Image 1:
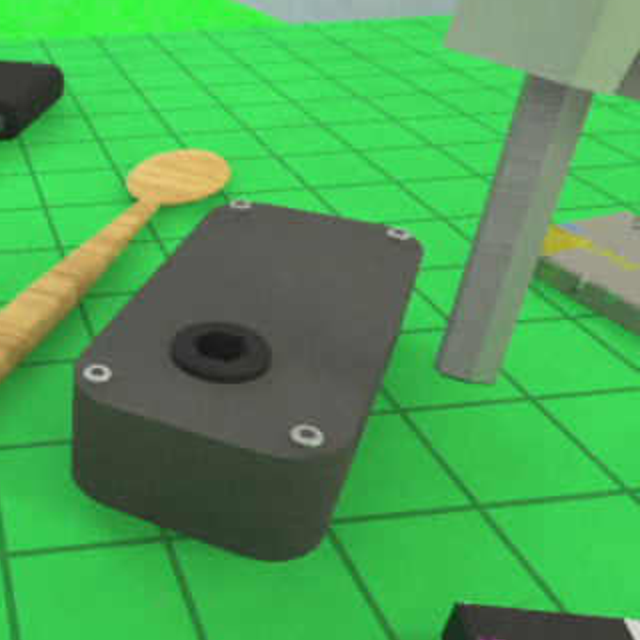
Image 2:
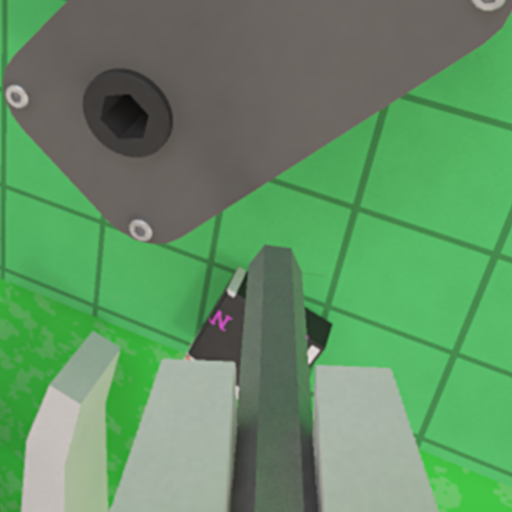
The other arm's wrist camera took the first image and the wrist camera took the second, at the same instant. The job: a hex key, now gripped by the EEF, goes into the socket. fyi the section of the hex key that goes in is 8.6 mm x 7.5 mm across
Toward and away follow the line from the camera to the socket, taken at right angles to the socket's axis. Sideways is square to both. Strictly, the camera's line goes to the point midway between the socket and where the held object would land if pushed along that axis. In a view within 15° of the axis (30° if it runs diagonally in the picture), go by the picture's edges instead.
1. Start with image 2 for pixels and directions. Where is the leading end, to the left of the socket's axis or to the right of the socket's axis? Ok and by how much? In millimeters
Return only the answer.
Right, 33.9 mm
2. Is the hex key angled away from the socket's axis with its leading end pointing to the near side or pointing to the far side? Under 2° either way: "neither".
Far side
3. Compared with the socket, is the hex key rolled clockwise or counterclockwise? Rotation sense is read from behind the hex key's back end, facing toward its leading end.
Clockwise
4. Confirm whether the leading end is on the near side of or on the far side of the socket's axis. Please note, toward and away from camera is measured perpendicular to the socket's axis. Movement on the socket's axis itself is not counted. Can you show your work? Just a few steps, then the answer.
Image 2: leading end at (275, 266), socket at (124, 117)
Image 1: leading end at (462, 377), socket at (221, 346)
Let g be the gap along the axis, d the offset away from image 2's camera, and s the offset to the right in image 2
s ≈ 33.9 mm
In image 2 it looks 0.8 mm out along the axis: 0.64 g + 0.75 d - 0.16 s = 0.8
In image 1 it looks -0.2 mm out along the axis: 0.85 g - 0.53 d + 0.04 s = -0.2
Solving: g = 2.2 mm, d = 6.4 mm
=> Far side
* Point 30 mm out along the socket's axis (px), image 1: (248, 165)
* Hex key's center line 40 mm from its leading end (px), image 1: (557, 87)
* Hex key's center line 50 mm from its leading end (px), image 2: (274, 493)
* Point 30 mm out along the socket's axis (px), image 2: (22, 224)
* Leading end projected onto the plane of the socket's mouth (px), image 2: (279, 257)
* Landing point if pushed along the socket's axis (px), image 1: (457, 391)
